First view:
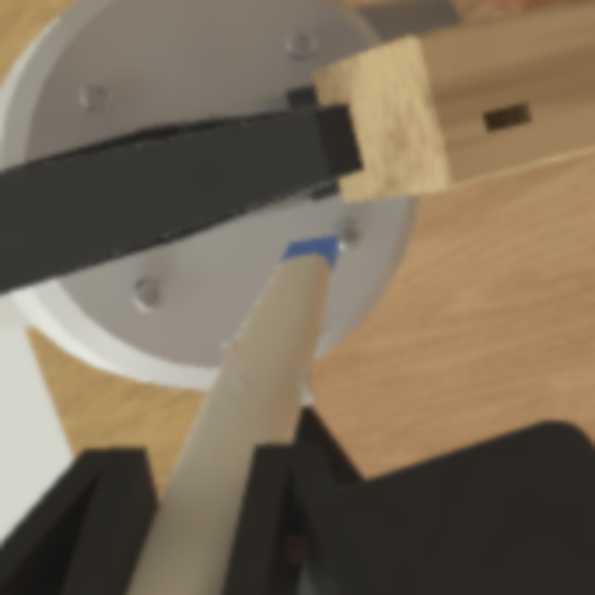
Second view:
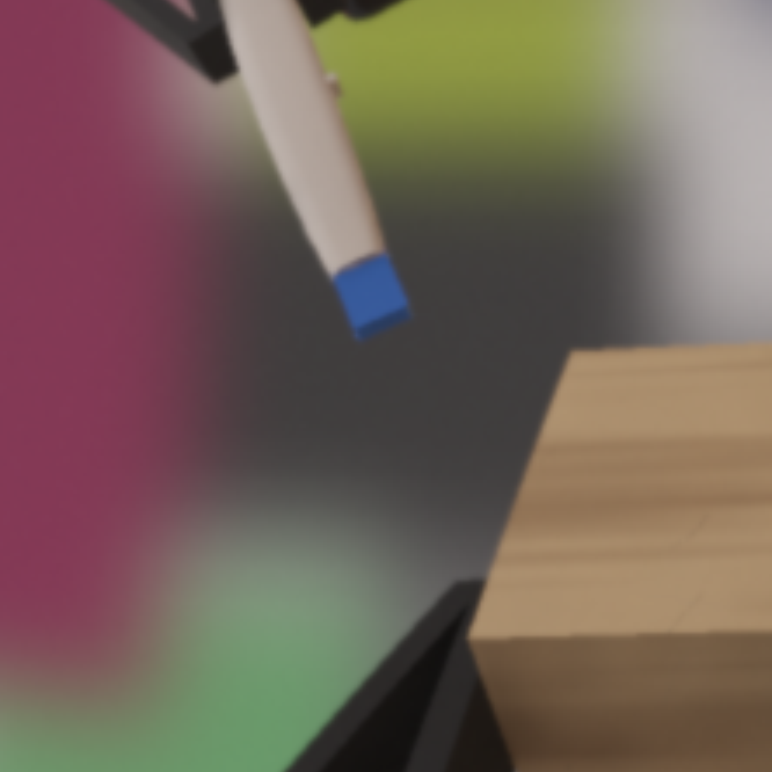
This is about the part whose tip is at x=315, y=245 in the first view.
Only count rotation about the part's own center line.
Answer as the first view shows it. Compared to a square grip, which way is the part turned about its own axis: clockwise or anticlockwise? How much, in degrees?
Anticlockwise, 9°

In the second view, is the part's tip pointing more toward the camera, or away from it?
Toward

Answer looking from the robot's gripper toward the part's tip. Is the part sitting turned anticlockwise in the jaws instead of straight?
Yes

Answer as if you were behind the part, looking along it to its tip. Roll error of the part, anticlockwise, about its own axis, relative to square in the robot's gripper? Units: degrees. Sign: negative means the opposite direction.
9
